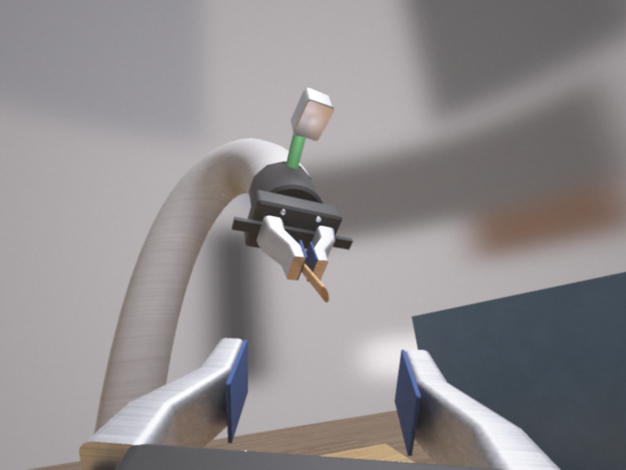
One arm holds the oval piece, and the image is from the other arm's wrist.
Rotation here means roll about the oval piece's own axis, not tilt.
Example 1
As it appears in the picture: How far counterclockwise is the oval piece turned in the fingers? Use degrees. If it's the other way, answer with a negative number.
30.0
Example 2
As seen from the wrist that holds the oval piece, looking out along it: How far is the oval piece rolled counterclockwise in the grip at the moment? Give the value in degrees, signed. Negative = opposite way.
-30.0
